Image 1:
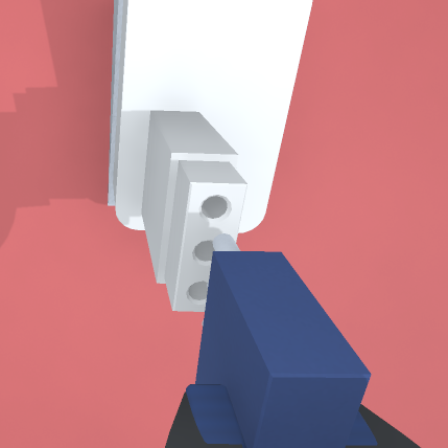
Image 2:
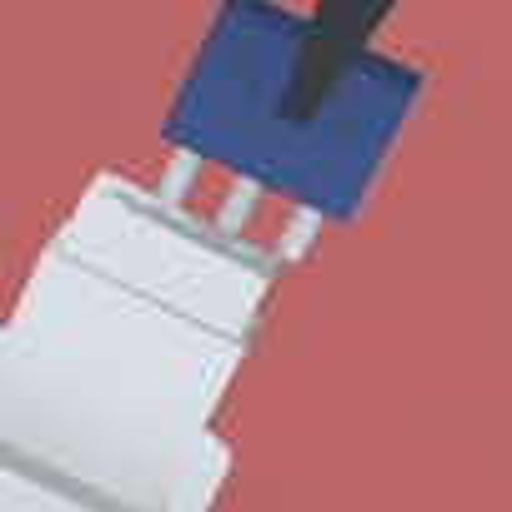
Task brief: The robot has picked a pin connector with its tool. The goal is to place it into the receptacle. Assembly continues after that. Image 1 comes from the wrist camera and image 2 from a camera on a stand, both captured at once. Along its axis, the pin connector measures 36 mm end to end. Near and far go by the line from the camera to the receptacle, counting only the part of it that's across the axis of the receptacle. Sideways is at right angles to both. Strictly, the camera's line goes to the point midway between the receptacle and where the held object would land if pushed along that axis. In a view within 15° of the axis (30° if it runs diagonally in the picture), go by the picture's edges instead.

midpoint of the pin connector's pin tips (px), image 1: [216, 284]
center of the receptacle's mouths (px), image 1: [207, 253]
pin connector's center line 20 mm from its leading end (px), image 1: [250, 362]
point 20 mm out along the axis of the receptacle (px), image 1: [238, 322]
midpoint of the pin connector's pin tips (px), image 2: [227, 225]
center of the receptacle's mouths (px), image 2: [184, 224]
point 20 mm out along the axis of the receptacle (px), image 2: [234, 124]
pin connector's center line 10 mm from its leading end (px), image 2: [253, 175]
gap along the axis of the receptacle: 2.5 mm
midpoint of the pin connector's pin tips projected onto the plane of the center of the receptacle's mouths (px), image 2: [221, 237]
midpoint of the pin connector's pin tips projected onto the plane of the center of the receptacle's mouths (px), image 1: [213, 277]

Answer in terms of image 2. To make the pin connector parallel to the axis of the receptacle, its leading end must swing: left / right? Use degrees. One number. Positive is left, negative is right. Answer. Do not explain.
0.0

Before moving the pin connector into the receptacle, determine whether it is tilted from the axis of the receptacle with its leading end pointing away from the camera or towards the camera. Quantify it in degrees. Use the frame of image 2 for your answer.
0.0 degrees

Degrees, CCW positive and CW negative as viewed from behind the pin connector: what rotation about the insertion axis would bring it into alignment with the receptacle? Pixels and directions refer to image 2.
-1.9°
